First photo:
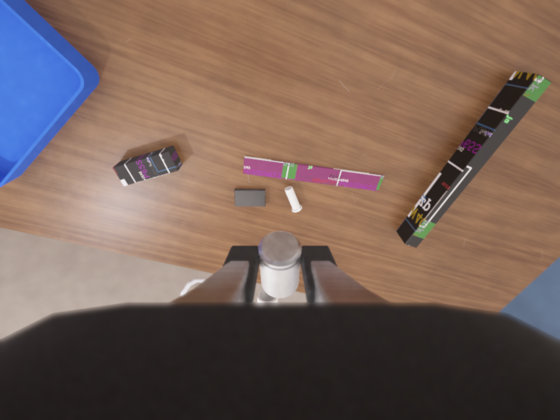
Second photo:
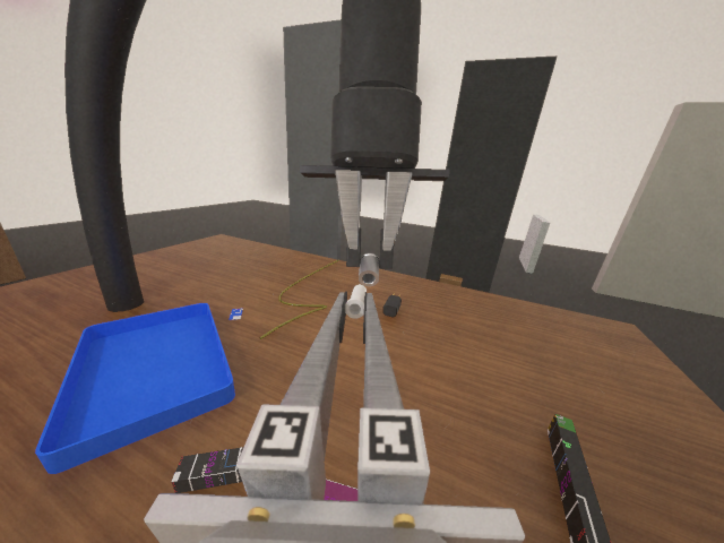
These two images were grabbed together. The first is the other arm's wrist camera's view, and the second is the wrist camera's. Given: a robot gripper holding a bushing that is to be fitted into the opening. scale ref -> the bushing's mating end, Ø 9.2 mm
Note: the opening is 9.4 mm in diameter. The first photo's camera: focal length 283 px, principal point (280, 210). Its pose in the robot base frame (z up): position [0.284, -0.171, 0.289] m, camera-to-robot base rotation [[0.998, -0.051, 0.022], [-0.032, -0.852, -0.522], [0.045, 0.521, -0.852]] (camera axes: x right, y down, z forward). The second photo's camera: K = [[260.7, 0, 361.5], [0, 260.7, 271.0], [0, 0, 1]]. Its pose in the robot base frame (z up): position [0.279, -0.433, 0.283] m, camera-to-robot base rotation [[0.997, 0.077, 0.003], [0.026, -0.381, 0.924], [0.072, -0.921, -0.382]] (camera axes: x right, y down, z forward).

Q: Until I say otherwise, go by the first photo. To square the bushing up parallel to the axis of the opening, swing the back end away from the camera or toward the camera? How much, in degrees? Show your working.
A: Tip at (267, 295)
10 mm back along its center line: (267, 311)
If it were straight, that would be at (268, 305)
The difference has a component of 6.9 px toward the camera
At about 2.07 px/mm, that's 6.9 / 2.07 = 3.3 mm
Its back end leans asin(3.3 / 10) = 19° that way, so its tip points away from the camera
Answer: 19° away
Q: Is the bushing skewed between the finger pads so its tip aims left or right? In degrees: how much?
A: Hard to tell from this view: probably between 2° left and 27° right. A closer look or another angle would help.
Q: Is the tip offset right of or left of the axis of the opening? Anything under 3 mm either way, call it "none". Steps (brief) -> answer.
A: Tip at (267, 295), opening at (280, 280)
Gap along the axis ≈ 13.5 mm
Pushed straight in, it lands at (266, 280)
Its miss has a component of 13.3 px left
Scale that way ≈ 2.44 px/mm
Offset = 13.3 / 2.44 = 5.5 mm
Answer: left
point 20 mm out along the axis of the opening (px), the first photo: (280, 302)
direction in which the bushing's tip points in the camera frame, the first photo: [0.04, -0.89, -0.45]
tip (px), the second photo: (360, 290)
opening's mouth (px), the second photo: (368, 278)
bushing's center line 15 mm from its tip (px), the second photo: (357, 299)
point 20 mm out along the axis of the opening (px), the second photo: (367, 297)
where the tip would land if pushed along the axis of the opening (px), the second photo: (361, 278)
